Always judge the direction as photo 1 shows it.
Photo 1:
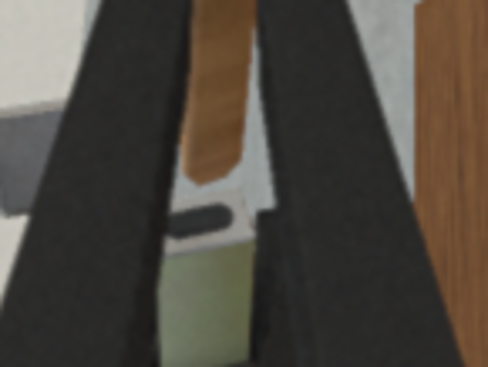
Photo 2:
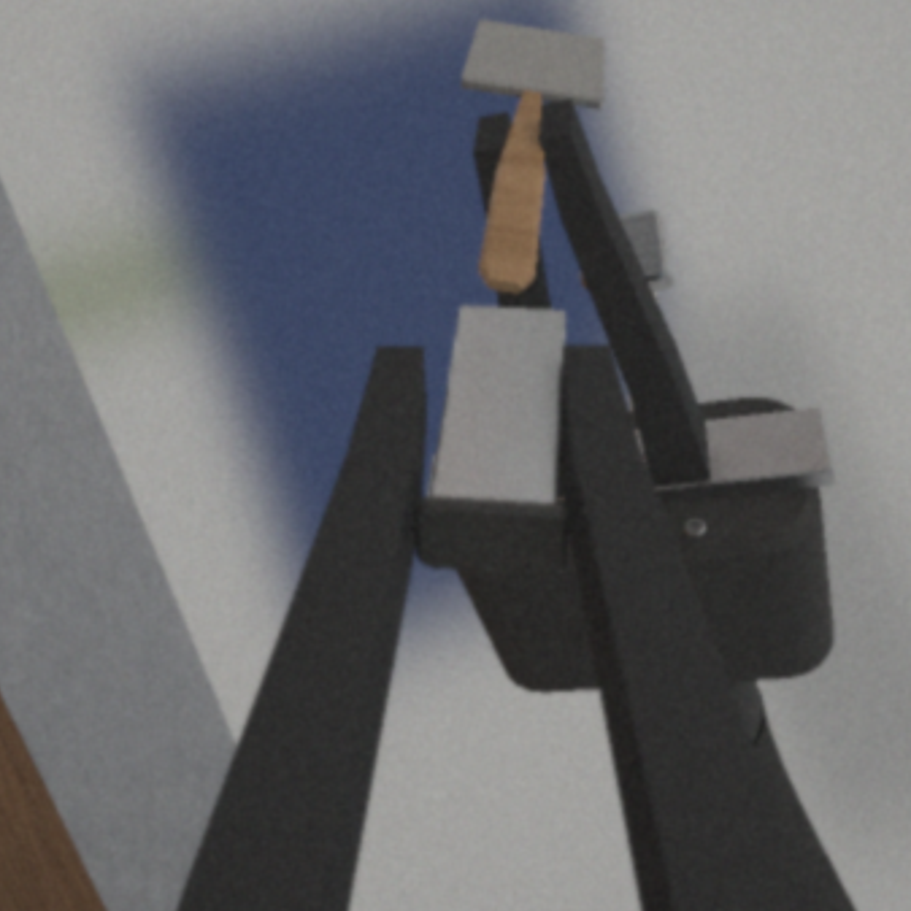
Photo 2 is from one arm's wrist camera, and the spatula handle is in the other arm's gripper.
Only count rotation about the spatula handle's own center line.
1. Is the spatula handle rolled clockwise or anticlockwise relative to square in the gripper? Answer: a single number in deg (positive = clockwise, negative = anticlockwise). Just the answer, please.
-22
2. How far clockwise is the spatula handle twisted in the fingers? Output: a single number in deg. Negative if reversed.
-22
